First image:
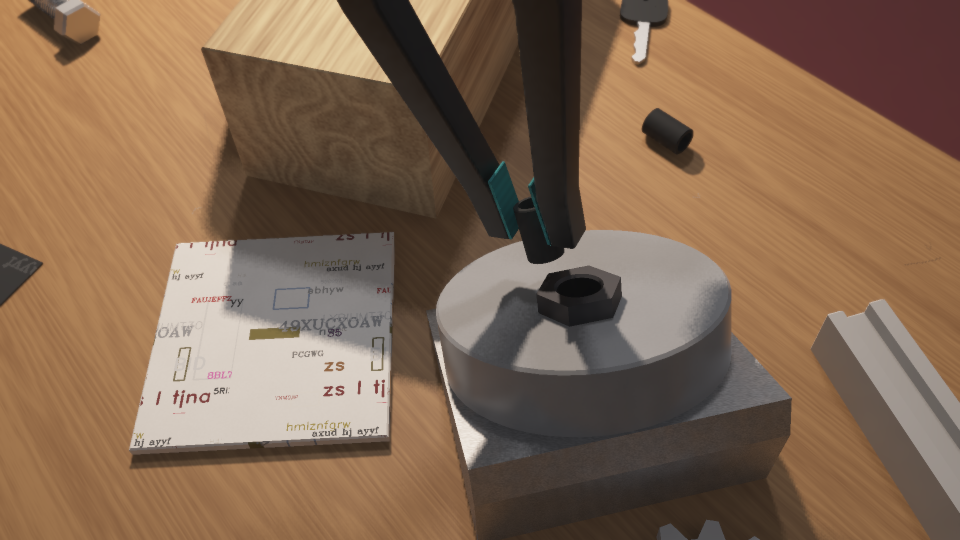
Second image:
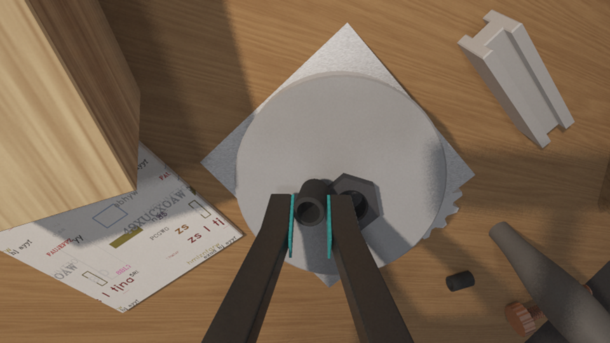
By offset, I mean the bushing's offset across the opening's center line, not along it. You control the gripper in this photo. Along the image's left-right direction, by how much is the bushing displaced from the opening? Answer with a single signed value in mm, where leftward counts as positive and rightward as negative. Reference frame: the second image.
+13.9 mm
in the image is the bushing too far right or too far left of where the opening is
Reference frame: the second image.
too far left
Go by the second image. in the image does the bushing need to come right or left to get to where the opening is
right
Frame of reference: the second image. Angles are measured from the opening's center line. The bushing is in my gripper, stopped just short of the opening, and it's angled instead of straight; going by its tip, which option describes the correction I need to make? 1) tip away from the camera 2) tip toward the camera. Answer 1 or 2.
1
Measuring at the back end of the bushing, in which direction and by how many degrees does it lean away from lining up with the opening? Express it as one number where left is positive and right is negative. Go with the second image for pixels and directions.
+8.4°
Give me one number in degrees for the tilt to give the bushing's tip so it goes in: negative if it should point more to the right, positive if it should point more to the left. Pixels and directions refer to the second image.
+8.4°
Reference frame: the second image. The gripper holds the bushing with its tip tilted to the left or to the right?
The tip is tilted to the right.
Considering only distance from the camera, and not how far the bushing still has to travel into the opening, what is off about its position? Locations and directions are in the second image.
It is too close to the camera
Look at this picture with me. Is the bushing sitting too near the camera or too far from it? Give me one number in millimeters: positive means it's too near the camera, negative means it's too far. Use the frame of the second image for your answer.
+10.0 mm
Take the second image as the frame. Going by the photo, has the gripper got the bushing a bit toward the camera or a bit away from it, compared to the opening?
A bit toward the camera, 10.0 mm.
